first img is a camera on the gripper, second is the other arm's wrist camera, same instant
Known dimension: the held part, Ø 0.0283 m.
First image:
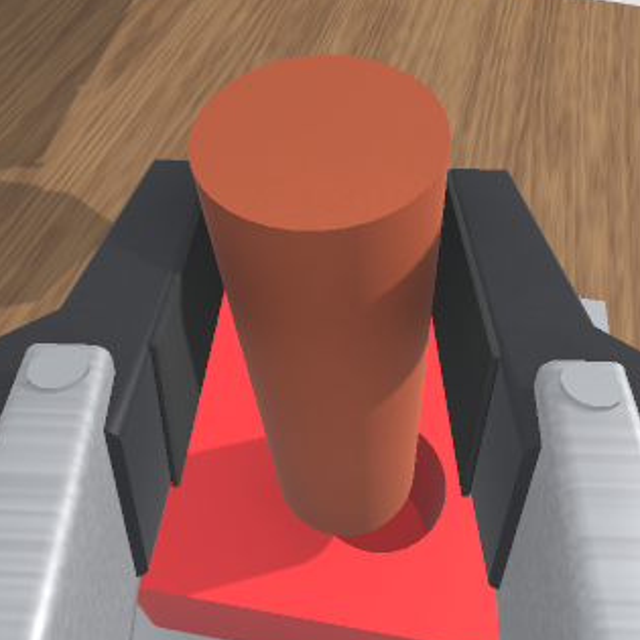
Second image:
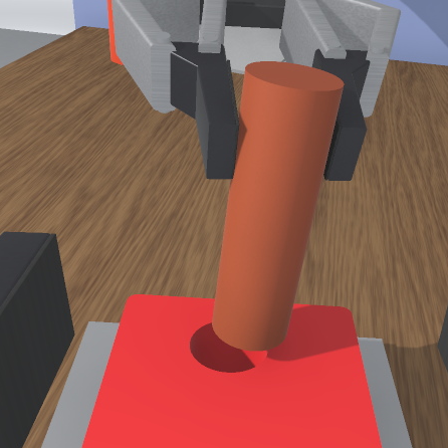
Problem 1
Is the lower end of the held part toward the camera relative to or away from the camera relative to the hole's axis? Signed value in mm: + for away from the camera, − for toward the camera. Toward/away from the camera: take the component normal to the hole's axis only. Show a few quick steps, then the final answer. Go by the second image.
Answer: The second image: tip at x=249, y=326, hole at x=229, y=345
The first image: tip at x=345, y=465, hole at x=377, y=480
Let g be the gap along the axis, d the offset away from the second image's camera, and s the offset to the right in the second image
s ≈ 7.1 mm
In the second image it looks 7.5 mm out along the axis: 0.76 g + 0.65 d - 0.01 s = 7.5
In the first image it looks 1.4 mm out along the axis: 0.37 g - 0.93 d - 0.04 s = 1.4
Solving: g = 8.6 mm, d = 1.6 mm
Final answer: 1.6
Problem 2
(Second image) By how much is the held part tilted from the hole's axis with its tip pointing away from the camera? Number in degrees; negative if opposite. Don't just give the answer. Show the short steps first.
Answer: If it were straight, the held part would be seen about 51° from end-on
It's seen about 52° from end-on
Its top leans 52 - 51 = 1° away from the camera, so its tip points toward the camera
Final answer: -1
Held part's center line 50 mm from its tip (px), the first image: x=334, y=335
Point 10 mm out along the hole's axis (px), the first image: x=380, y=461
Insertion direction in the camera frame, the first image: [-0.01, 0.66, 0.75]
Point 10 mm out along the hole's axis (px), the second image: x=230, y=324
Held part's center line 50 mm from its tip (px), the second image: x=271, y=205
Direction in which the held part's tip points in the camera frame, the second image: [-0.14, 0.81, 0.57]
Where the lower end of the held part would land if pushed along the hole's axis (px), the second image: x=248, y=343
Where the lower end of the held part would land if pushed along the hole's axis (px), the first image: x=343, y=481
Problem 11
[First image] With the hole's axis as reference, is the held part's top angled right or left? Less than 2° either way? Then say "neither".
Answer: Left
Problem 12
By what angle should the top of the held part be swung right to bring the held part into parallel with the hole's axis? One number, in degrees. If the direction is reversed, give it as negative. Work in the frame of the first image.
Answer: 4
